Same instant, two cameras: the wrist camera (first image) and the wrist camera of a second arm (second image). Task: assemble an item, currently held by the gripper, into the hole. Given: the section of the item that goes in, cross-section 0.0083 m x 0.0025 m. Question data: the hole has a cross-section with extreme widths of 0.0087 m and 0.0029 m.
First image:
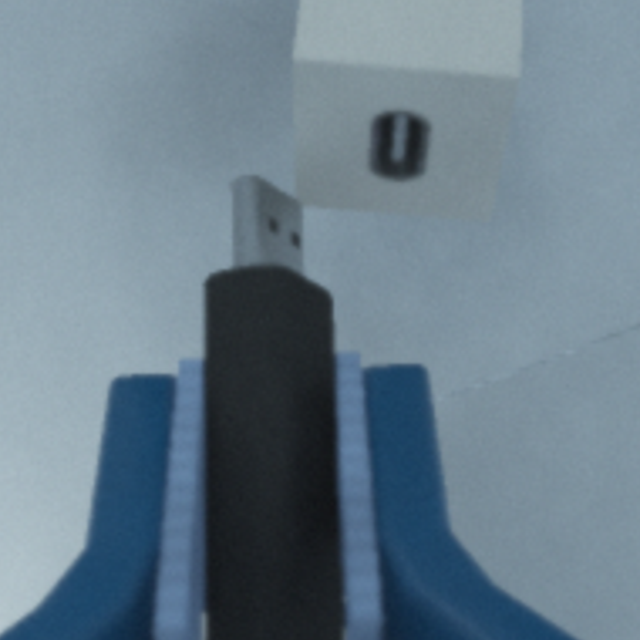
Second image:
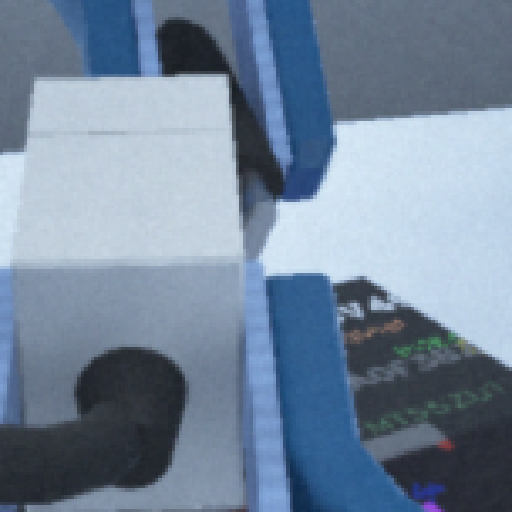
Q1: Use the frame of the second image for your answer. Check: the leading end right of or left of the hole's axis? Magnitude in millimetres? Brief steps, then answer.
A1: Leading end at [249, 248], hole at [134, 192]
Gap along the axis ≈ 1.0 mm
Pushed straight in, it lands at [249, 255]
Its miss has a component of 112.7 px right
Scale that way ≈ 12.63 px/mm
Offset = 112.7 / 12.63 = 8.9 mm
Final answer: 8.9 mm right

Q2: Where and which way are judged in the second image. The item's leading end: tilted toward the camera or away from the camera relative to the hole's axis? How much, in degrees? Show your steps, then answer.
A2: Leading end at [249, 248]
30 mm back along its center line: [193, 114]
If it were straight, that would be at [231, 72]
The difference has a component of 37.6 px away from the camera
At about 8.95 px/mm, that's 37.6 / 8.95 = 4.2 mm
Its back end leans asin(4.2 / 30) = 8° that way, so its leading end points toward the camera
Final answer: 8 degrees toward

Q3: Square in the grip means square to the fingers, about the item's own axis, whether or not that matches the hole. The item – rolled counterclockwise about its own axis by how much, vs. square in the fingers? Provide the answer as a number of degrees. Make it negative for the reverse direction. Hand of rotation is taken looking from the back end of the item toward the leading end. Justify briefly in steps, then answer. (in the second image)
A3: Across its leading end, its midline runs from [235, 243] to [263, 252]
Square in the fingers, that would run from [233, 249] to [264, 246]
So it's rolled about 25° counterclockwise
Final answer: 25

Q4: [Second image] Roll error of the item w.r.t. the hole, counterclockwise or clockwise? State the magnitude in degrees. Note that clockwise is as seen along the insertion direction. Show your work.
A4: Across its leading end, its midline runs from [235, 243] to [263, 252]
Matched to the hole, that would run from [233, 249] to [264, 246]
So it's rolled about 25° counterclockwise
Final answer: 25 degrees counterclockwise

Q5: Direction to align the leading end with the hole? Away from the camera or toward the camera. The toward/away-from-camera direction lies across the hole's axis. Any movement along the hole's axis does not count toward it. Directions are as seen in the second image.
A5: toward

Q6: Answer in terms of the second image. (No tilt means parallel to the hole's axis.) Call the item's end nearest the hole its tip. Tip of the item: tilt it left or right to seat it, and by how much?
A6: Left by 7°

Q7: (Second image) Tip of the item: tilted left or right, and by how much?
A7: Right by 7°
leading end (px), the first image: [267, 191]
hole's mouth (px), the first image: [399, 146]
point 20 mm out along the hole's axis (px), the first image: [377, 424]
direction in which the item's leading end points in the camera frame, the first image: [-0.05, -0.91, 0.40]
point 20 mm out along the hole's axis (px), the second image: [136, 71]
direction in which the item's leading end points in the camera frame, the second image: [0.19, 0.26, -0.95]
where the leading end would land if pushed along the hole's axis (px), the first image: [269, 178]
